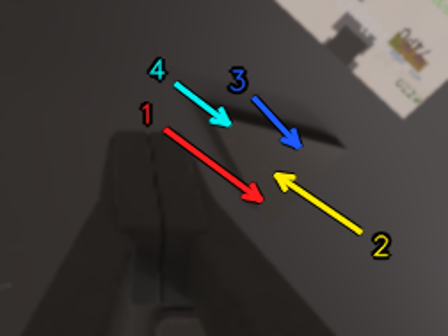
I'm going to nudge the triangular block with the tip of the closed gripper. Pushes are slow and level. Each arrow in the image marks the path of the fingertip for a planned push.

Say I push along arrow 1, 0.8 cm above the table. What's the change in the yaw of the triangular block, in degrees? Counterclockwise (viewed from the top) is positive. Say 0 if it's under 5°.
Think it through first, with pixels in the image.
The push goes from [166, 130] to [259, 199].
In the image, it goes mostly right.
The center of mass is at [271, 157].
The push's line passes below the center of mass.
Pushing right, below the center of mass, turns it counterclockwise.
Answer: 13
